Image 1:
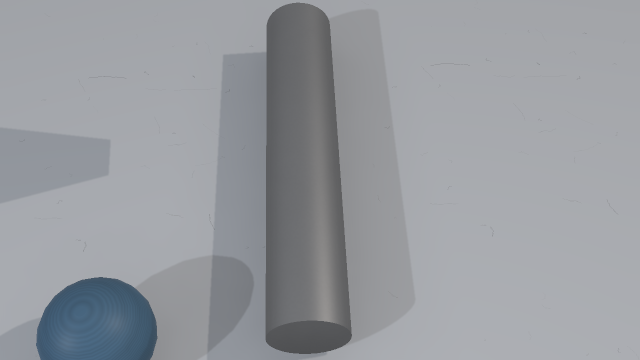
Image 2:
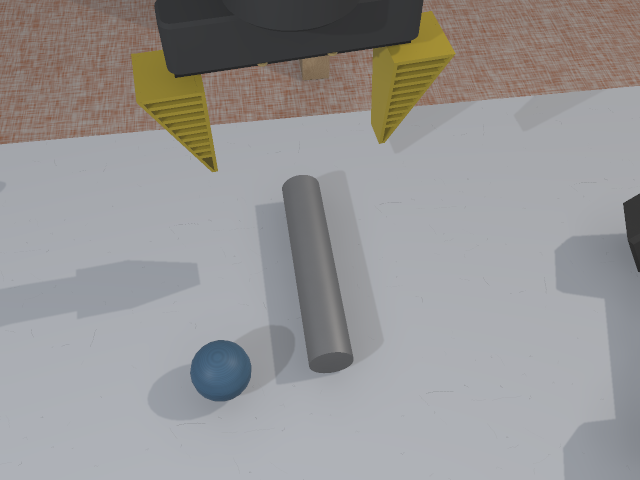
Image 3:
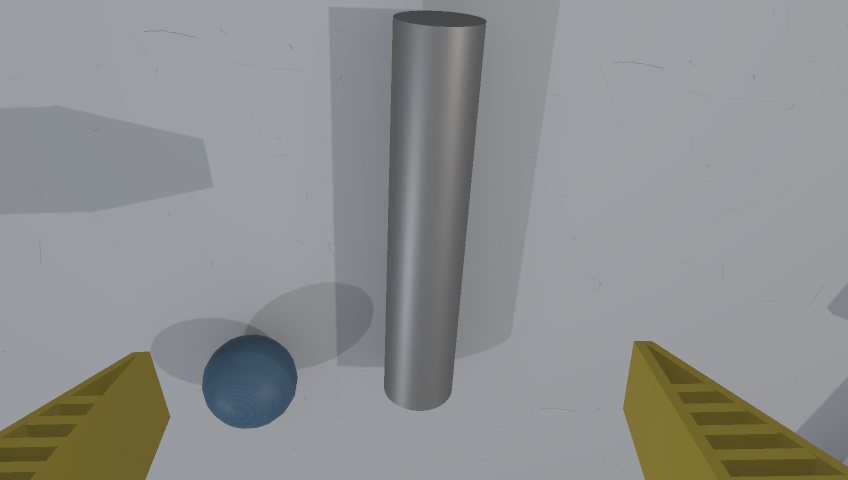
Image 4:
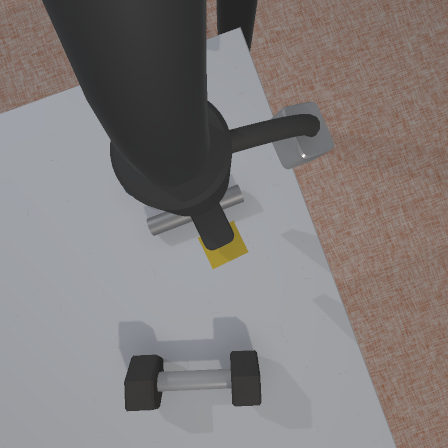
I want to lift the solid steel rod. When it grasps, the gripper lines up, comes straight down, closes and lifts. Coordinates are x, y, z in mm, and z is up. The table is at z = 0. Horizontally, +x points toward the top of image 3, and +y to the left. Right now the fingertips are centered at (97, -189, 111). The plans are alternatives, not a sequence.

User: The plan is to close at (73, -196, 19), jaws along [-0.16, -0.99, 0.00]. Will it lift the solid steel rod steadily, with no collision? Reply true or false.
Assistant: false

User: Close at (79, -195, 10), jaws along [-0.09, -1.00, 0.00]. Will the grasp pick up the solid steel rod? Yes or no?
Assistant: Yes

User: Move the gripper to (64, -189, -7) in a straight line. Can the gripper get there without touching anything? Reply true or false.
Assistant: false

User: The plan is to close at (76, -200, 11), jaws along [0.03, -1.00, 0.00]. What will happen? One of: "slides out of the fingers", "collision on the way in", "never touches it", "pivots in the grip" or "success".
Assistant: success

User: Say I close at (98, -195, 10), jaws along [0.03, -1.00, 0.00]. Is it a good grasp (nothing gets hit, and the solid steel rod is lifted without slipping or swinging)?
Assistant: Yes

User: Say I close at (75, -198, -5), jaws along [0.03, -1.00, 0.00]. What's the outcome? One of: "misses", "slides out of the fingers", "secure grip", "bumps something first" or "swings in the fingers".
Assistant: bumps something first

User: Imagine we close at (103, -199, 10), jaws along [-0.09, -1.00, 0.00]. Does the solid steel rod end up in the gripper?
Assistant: Yes.
